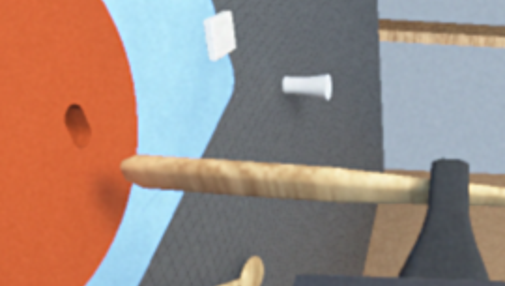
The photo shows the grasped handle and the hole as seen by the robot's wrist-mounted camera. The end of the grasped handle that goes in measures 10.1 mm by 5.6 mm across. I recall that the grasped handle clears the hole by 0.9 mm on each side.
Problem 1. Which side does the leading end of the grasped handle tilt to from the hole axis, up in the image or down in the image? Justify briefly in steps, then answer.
Leading end at (126, 170)
50 mm back along its center line: (324, 184)
If it were straight, that would be at (326, 179)
The difference has a component of 5.2 px down in the image
At about 3.91 px/mm, that's 5.2 / 3.91 = 1.3 mm
Its back end leans asin(1.3 / 50) = 1° that way, so its leading end points up in the image
Answer: up
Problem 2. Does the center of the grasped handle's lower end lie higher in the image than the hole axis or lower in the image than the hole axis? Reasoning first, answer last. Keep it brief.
Leading end at (126, 170), hole at (78, 126)
Gap along the axis ≈ 11.8 mm
Pushed straight in, it lands at (78, 168)
Its miss has a component of 41.9 px down in the image
Scale that way ≈ 3.98 px/mm
Offset = 41.9 / 3.98 = 10.5 mm
Answer: lower
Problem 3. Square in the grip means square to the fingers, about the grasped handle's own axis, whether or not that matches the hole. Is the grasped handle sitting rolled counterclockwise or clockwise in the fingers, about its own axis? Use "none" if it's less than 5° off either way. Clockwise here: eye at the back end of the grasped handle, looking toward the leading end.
none
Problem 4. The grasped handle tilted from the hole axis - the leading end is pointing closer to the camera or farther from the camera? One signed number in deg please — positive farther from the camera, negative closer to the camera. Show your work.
If it were straight, the grasped handle would be seen about 60° from end-on
It's seen about 58° from end-on
Its back end leans 60 - 58 = 2° closer to the camera, so its leading end points farther from the camera
Answer: 2
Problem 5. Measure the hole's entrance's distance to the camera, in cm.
17.0 cm
